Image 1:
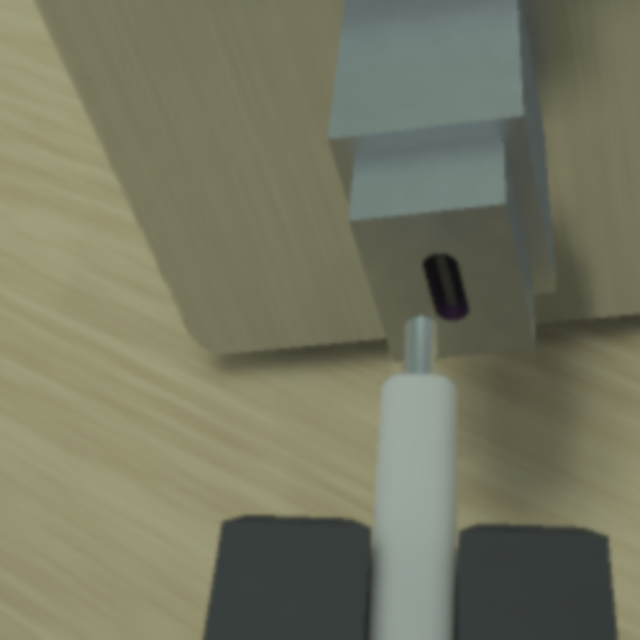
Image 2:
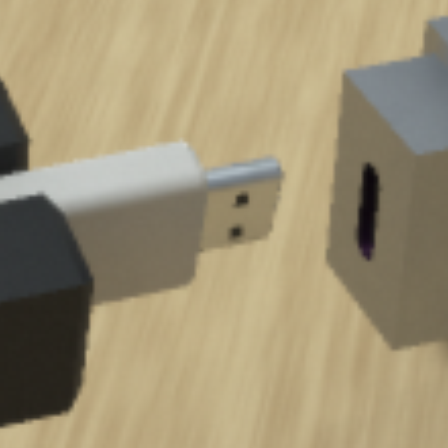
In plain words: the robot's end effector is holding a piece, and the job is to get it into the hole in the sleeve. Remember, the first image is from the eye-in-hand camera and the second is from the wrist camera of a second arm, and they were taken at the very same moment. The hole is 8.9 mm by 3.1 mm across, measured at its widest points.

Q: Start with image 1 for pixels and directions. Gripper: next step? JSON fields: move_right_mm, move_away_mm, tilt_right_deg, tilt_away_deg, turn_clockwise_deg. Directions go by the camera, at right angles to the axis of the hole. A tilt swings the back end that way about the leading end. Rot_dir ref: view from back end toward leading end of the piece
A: {"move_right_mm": 2.0, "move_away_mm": 1.8, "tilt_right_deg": 0, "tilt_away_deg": 0, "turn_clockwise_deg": -12}

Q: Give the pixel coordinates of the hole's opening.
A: (446, 287)

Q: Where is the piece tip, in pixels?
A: (421, 347)

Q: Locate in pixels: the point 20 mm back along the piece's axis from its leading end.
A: (412, 589)

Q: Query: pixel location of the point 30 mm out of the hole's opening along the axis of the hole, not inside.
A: (441, 636)

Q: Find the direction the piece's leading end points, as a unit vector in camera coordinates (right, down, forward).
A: [0.03, -0.61, 0.79]

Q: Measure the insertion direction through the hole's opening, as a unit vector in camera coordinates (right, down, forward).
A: [0.03, -0.61, 0.79]

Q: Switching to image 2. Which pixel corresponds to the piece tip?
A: (272, 197)

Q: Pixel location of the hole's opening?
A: (368, 211)

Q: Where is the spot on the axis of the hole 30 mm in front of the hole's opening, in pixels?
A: (12, 285)

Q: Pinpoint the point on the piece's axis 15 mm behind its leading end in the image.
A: (93, 233)

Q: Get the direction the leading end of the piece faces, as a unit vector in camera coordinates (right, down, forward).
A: [0.96, -0.20, 0.21]

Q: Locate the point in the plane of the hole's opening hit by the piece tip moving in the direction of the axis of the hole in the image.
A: (361, 179)

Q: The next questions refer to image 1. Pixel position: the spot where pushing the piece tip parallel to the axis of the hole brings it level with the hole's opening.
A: (423, 273)
